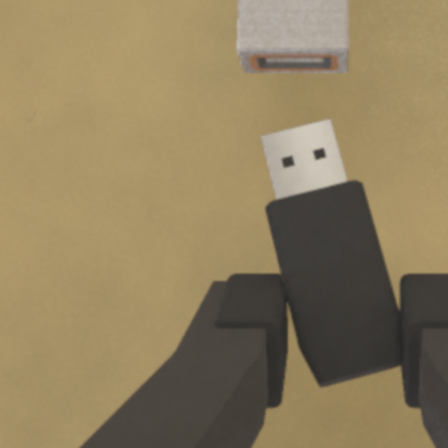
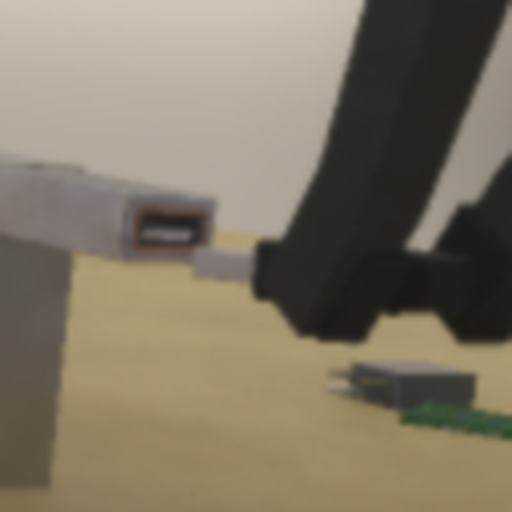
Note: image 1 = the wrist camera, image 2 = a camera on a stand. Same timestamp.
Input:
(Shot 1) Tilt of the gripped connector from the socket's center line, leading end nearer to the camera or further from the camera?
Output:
further
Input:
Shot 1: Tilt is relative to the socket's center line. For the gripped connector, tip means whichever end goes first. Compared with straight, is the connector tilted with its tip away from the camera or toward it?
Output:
It's tilted with its tip away from the camera.
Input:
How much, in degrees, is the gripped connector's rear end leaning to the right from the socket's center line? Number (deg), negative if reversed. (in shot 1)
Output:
14.6
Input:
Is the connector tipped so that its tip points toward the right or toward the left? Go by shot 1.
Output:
Its tip points toward the left.
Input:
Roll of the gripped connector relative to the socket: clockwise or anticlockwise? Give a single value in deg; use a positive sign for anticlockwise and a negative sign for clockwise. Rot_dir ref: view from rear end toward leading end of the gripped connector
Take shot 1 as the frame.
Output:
0.0
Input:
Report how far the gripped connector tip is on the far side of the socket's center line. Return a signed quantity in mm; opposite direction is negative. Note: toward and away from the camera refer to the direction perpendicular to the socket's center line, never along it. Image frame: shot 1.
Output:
3.5
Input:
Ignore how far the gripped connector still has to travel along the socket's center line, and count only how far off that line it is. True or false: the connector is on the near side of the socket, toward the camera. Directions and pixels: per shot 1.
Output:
False
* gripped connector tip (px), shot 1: [296, 131]
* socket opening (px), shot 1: [294, 62]
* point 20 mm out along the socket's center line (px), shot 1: [292, 179]
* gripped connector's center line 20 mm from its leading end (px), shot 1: [326, 244]
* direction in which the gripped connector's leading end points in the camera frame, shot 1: [-0.26, -0.91, 0.33]
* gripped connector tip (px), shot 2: [214, 262]
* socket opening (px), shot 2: [170, 229]
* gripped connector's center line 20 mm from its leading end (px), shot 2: [326, 274]
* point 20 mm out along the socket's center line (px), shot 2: [255, 248]
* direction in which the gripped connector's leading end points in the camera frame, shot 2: [-0.76, -0.05, 0.64]
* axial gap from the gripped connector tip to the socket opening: 10.9 mm
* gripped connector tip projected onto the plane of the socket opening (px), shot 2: [169, 252]
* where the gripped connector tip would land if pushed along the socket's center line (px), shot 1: [297, 70]
